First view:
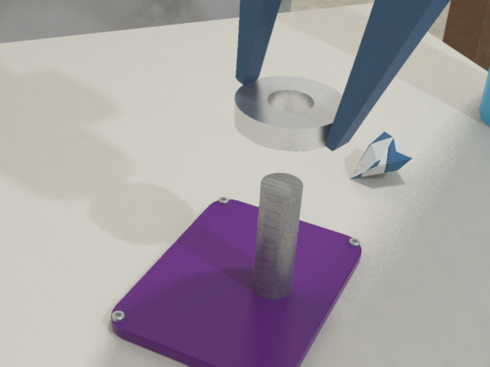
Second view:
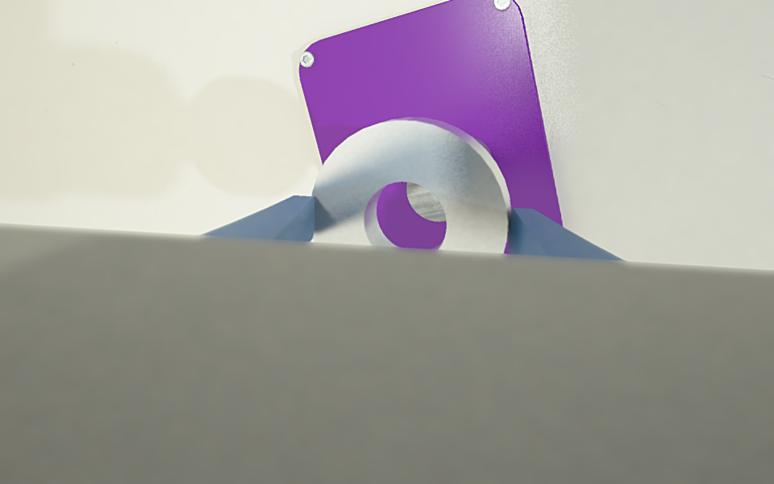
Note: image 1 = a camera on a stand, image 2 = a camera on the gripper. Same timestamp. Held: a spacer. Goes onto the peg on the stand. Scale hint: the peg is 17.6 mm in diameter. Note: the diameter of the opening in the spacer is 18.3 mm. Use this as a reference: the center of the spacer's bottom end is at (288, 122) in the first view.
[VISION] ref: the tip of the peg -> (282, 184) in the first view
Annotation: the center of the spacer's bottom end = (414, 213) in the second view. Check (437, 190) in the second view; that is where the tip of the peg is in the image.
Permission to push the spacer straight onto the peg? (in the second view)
Yes. It's lined up and straight, so push it straight on.

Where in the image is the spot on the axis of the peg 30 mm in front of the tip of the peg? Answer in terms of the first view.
(288, 120)

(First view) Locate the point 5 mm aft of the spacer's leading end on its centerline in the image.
(289, 111)

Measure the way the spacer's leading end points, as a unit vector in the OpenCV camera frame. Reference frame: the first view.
[-0.06, 0.83, 0.55]

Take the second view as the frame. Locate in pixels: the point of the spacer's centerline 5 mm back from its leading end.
(409, 218)

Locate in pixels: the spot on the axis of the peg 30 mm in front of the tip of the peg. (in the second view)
(412, 214)

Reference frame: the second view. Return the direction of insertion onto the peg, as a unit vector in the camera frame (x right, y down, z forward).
[0.27, -0.26, 0.93]

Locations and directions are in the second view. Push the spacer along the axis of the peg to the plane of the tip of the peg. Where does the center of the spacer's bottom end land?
(438, 190)

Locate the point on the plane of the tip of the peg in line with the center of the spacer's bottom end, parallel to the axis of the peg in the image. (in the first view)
(282, 184)
